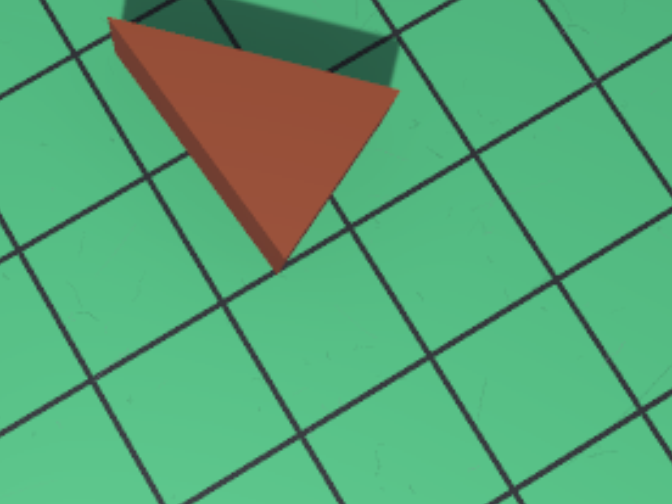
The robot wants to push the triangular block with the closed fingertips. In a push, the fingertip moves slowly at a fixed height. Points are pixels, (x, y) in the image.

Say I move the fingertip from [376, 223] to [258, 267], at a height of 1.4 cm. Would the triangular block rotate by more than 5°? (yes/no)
yes
